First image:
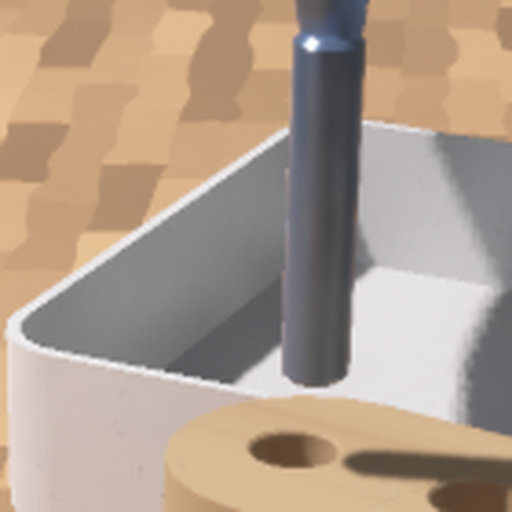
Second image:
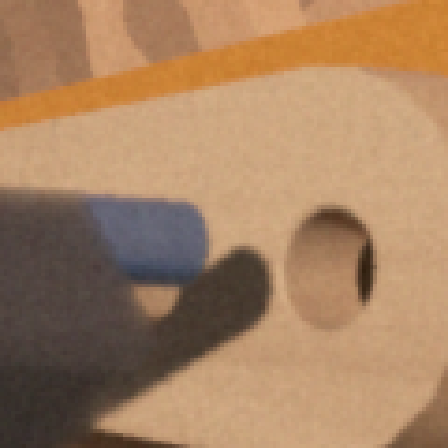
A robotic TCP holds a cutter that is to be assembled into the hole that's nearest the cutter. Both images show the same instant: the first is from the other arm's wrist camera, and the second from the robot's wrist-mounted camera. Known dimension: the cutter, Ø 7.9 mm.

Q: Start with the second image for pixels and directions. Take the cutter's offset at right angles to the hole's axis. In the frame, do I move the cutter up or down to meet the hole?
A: down

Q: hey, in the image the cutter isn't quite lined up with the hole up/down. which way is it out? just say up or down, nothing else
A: up

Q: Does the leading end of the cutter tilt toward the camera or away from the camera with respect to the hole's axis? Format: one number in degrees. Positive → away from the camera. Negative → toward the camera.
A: 0

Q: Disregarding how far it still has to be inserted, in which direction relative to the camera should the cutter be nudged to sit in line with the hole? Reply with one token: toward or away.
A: toward
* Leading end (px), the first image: (314, 377)
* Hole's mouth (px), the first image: (294, 448)
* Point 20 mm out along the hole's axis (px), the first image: (301, 286)
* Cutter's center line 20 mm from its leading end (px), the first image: (322, 207)
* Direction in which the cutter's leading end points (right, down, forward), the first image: [0.00, 0.84, 0.55]
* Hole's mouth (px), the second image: (324, 268)
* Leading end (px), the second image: (186, 245)
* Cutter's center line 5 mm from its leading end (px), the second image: (131, 241)
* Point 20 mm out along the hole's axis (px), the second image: (99, 253)
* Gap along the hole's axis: 10.2 mm
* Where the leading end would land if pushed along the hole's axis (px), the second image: (297, 252)
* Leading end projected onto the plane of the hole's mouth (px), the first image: (311, 459)
